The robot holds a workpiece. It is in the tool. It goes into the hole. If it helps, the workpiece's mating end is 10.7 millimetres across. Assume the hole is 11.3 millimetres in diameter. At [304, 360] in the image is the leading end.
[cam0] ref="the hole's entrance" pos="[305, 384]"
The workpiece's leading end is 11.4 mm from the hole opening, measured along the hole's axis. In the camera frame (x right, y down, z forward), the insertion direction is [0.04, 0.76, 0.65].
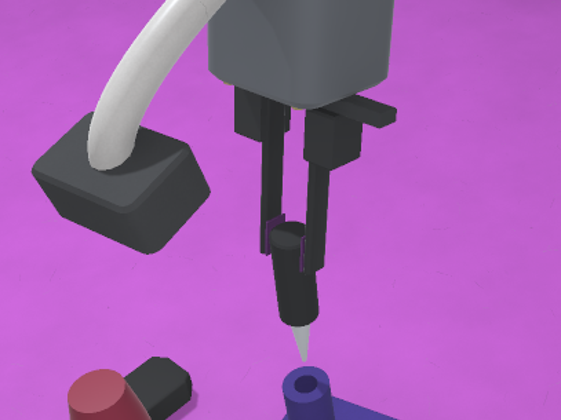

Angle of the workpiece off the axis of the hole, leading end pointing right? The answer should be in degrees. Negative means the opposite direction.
-2

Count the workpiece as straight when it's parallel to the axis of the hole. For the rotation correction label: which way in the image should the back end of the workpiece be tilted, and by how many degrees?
Left, 2°

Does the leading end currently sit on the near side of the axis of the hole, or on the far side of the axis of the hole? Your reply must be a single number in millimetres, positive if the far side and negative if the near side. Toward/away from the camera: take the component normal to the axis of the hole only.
+4.9

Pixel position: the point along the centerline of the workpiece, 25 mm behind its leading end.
[300, 323]

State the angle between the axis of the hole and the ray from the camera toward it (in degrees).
41°

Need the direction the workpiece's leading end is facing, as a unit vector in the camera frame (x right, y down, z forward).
[-0.01, 0.75, 0.66]

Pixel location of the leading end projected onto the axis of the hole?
[303, 368]
